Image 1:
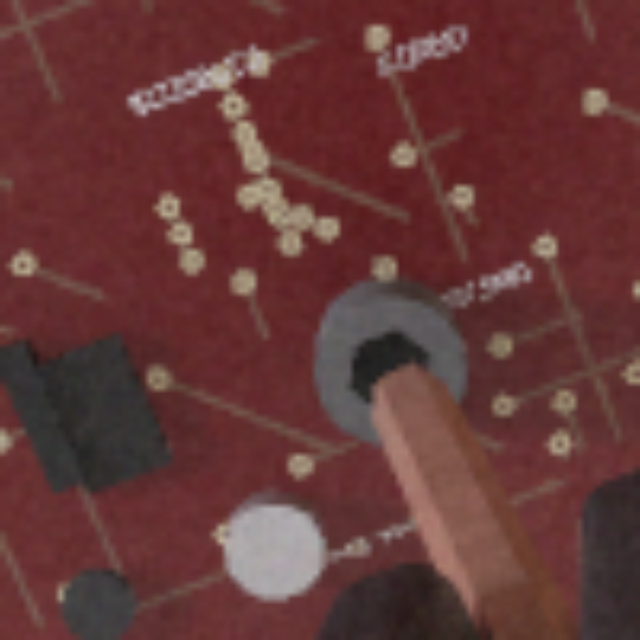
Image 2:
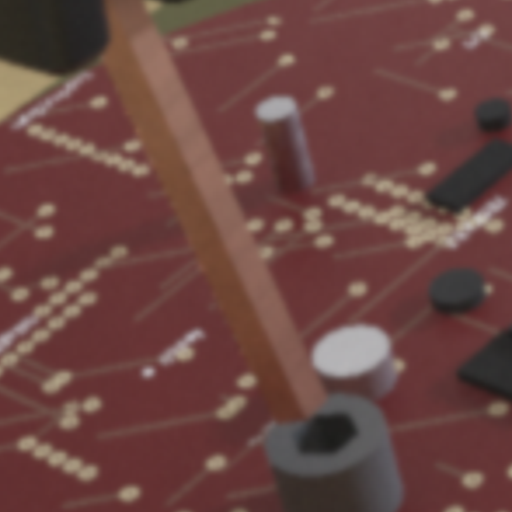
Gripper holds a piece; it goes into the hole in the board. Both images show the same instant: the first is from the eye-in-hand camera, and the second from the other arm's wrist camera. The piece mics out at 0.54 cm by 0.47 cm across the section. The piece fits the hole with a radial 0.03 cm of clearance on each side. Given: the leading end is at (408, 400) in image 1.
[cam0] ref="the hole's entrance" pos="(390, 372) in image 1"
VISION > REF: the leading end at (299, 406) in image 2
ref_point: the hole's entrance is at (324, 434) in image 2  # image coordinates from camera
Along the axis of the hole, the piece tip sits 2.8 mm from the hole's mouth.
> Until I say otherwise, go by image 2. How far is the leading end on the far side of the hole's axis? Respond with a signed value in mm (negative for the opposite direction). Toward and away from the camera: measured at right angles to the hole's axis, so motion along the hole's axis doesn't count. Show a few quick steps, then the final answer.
Image 2: leading end at (299, 406), hole at (324, 434)
Image 1: leading end at (408, 400), hole at (390, 372)
Let g be the gap along the axis, d the offset away from image 2's camera, and s the offset to the right in image 2
s ≈ -1.4 mm
In image 2 it looks 2.8 mm out along the axis: 0.78 g + 0.62 d = 2.8
In image 1 it looks 1.9 mm out along the axis: 0.22 g + 0.93 d - 0.3 s = 1.9
Solving: g = 2.9 mm, d = 0.9 mm
Final answer: 0.9
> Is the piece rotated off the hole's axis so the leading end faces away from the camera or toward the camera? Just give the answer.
toward
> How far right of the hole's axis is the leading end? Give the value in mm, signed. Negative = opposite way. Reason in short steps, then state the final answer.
Leading end at (299, 406), hole at (324, 434)
Gap along the axis ≈ 2.8 mm
Pushed straight in, it lands at (306, 432)
Its miss has a component of 17.4 px left
Scale that way ≈ 12.07 px/mm
Offset = 17.4 / 12.07 = 1.4 mm
Final answer: -1.4
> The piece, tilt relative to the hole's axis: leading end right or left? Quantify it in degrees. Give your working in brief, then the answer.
Leading end at (299, 406)
30 mm back along its center line: (165, 120)
If it were straight, that would be at (217, 109)
The difference has a component of 53.5 px left
At about 12.91 px/mm, that's 53.5 / 12.91 = 4.1 mm
Its tail end leans asin(4.1 / 30) = 8° that way, so its leading end points right
Final answer: 8 degrees right
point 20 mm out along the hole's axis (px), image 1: (394, 447)
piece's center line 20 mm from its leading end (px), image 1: (457, 501)
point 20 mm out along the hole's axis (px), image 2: (272, 242)
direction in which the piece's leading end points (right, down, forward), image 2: [0.33, 0.81, 0.49]
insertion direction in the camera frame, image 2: [0.19, 0.84, 0.51]
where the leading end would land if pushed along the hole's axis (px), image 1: (407, 390)
